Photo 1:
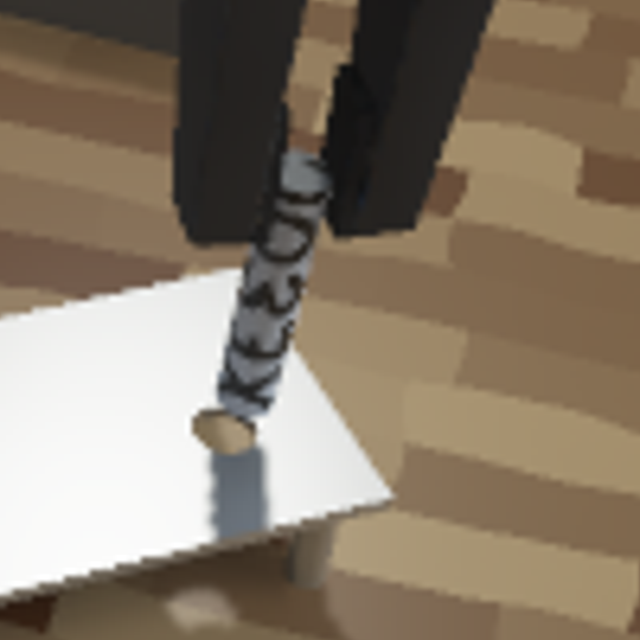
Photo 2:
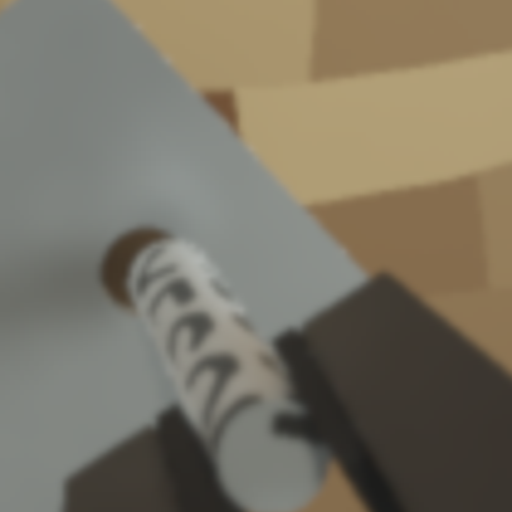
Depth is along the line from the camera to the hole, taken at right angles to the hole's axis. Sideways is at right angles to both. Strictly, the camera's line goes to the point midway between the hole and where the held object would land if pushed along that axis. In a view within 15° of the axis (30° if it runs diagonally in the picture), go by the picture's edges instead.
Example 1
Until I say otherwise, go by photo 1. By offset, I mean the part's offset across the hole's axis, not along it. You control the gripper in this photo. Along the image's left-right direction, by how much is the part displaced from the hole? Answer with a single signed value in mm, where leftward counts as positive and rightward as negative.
-1.7 mm
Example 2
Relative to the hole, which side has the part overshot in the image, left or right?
Right
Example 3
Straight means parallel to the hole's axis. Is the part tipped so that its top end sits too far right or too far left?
right
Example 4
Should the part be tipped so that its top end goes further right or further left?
left
